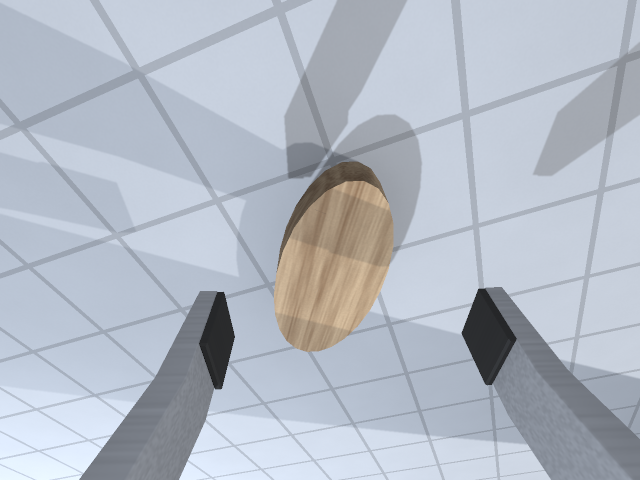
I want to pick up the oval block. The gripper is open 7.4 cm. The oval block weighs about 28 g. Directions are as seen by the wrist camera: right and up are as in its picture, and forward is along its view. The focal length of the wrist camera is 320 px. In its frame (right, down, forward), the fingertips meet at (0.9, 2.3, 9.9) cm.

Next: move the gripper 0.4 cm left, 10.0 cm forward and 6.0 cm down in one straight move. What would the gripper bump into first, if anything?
The table

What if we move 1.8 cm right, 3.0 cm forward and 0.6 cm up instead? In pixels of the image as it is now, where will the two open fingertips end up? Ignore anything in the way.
(295, 283) and (477, 280)

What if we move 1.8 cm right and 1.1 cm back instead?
(284, 324) and (553, 320)
